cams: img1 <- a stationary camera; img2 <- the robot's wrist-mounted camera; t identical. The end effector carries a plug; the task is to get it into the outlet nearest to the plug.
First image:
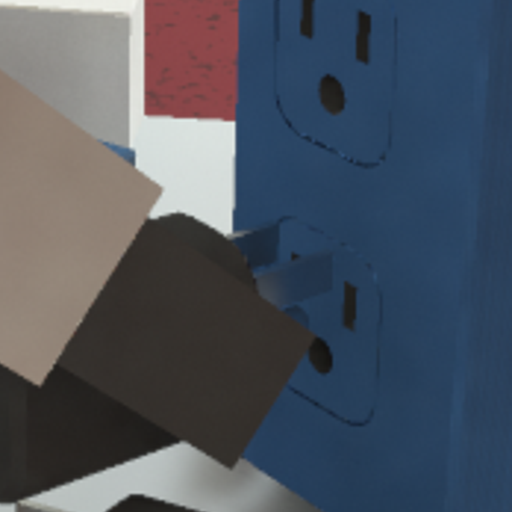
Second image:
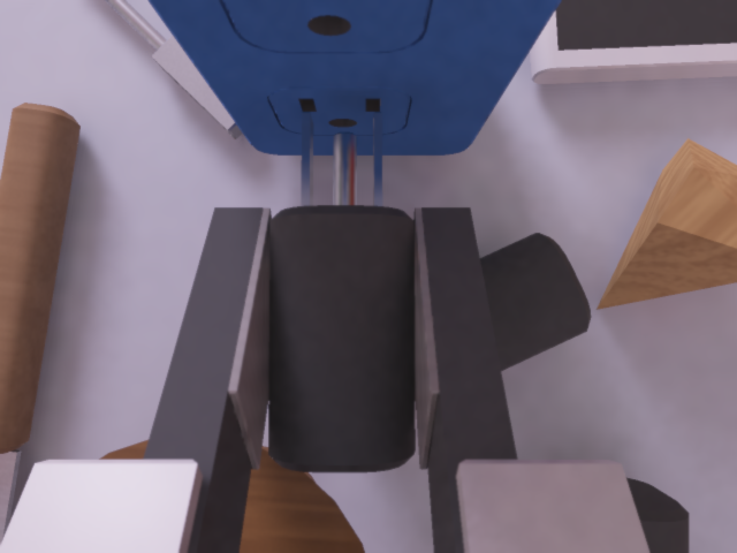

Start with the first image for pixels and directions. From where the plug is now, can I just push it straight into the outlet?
No. Shift the plug 6 mm toward the bottom of the picture and 5 mm away from the viewer. Then guide it straight in.
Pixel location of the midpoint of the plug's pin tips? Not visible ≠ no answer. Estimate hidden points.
(302,284)
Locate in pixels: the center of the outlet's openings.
(321,321)
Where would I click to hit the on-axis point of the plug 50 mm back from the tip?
(31,374)
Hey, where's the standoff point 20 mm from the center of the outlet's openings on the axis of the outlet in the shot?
(220,356)
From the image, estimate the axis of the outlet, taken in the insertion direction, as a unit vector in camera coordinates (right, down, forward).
[0.77, -0.25, 0.58]
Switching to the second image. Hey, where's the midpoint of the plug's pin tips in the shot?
(344,125)
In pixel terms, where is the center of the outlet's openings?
(341,114)
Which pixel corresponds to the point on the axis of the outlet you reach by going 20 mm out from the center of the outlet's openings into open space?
(341,211)
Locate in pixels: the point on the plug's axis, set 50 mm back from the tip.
(343,391)
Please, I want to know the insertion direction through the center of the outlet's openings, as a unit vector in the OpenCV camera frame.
[0.00, -1.00, 0.06]
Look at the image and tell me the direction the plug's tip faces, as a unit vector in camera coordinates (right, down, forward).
[0.00, -1.00, 0.06]
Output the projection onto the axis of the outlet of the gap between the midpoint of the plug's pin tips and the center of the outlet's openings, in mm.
5 mm
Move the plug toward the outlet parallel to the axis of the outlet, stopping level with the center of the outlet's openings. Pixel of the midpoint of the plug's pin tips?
(344,100)
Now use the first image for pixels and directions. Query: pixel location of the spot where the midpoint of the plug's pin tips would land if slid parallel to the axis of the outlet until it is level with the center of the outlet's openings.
(327,276)
